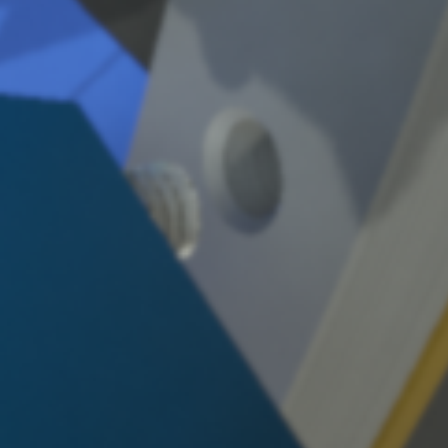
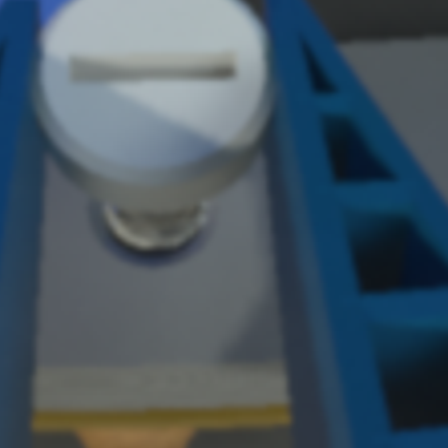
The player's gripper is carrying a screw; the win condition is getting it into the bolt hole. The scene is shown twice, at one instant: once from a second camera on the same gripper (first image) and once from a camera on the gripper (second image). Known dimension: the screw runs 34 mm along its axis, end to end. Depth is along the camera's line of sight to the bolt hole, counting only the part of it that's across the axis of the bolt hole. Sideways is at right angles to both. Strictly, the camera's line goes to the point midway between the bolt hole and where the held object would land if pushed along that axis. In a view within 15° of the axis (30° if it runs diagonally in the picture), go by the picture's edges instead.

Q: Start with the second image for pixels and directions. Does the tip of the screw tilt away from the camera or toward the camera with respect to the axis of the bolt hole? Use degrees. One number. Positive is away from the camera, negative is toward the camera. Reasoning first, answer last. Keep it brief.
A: If it were straight, the screw would be seen about 22° from end-on
It's seen about 22° from end-on
Its back end leans 22 - 22 = 0°
So: 0
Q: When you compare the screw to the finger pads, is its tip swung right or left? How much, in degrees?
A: 0 degrees
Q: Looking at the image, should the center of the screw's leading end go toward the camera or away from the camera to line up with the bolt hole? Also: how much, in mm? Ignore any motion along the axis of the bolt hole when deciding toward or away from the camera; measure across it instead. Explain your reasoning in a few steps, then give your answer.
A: The second image: tip at (156,202), bolt hole at (153,207)
The first image: tip at (173,209), bolt hole at (241,171)
Let g be the gap along the axis, d the offset away from the second image's camera, and s the offset to the right in the second image
s ≈ 0.3 mm
In the second image it looks 0.6 mm out along the axis: 0.37 g + 0.93 d = 0.6
In the first image it looks 8.6 mm out along the axis: 0.81 g + 0.43 d - 0.41 s = 8.6
Solving: g = 13.2 mm, d = -4.6 mm
So: Away, 4.6 mm
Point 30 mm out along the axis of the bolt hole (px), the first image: (28,211)
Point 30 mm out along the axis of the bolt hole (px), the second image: (150,103)
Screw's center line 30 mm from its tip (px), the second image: (153,85)
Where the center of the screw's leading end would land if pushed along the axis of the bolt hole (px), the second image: (157,240)
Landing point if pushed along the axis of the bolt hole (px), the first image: (262,190)
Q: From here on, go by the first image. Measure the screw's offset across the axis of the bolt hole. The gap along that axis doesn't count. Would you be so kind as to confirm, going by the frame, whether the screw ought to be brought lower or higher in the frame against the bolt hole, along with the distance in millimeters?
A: Higher, 3.0 mm
